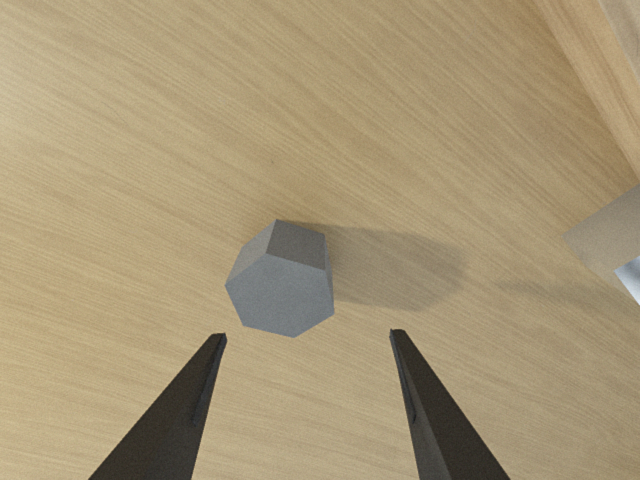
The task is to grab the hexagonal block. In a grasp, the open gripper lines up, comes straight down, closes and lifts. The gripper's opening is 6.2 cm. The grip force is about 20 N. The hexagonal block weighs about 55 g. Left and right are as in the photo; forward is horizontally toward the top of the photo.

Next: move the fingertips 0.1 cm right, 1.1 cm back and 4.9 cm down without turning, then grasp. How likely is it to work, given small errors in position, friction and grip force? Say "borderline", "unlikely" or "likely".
unlikely

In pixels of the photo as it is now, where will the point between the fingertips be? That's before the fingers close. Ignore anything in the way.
[314, 277]

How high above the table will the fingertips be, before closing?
0.9 cm

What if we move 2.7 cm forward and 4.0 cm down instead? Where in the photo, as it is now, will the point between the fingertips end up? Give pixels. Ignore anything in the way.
[309, 223]

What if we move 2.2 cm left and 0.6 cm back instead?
[252, 344]

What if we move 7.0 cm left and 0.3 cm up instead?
[119, 341]

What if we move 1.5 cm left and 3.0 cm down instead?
[278, 283]

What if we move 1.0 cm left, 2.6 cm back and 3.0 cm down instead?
[291, 322]

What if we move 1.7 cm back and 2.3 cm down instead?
[310, 320]
